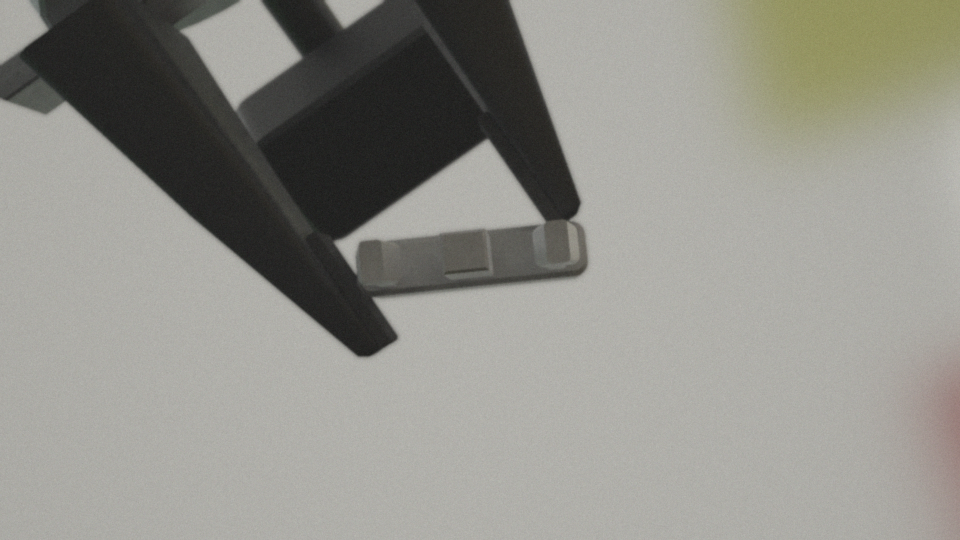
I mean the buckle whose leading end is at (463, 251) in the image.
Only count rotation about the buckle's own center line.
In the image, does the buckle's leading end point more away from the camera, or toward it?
toward
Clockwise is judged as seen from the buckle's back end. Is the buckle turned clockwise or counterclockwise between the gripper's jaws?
counterclockwise
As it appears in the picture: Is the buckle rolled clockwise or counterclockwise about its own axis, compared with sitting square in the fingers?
clockwise
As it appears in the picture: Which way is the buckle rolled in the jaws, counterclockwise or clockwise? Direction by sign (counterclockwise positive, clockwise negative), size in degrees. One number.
-29
